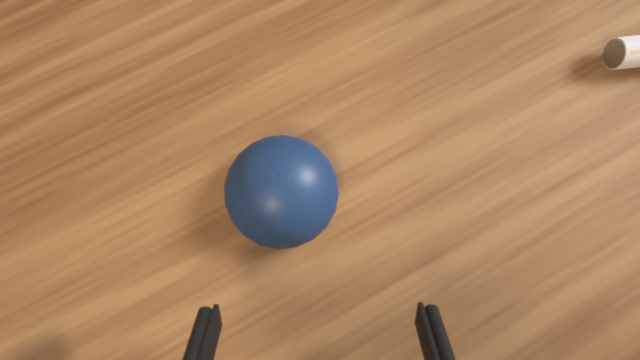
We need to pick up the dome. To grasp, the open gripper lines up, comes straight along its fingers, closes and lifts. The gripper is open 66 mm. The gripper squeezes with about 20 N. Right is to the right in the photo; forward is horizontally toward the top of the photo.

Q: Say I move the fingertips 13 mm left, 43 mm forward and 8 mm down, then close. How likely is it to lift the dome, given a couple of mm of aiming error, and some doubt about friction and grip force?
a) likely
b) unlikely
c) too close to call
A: b

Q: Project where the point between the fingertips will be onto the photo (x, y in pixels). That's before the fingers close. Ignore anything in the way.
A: [284, 193]

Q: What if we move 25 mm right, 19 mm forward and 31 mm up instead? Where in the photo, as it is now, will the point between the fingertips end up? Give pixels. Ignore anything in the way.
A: [410, 248]

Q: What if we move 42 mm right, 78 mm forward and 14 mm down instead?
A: [418, 115]

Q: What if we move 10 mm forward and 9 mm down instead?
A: [318, 282]
